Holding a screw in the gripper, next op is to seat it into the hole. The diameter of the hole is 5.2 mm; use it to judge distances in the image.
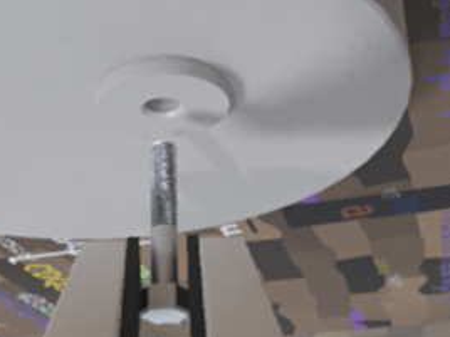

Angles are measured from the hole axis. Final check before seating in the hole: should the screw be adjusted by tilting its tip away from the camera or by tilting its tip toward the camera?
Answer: It should be adjusted by tilting its tip 5.2° toward the camera.
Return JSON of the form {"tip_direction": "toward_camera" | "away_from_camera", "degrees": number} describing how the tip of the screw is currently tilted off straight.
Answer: {"tip_direction": "away_from_camera", "degrees": 5.2}
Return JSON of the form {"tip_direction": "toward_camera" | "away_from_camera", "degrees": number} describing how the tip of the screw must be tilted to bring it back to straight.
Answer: {"tip_direction": "toward_camera", "degrees": 5.2}
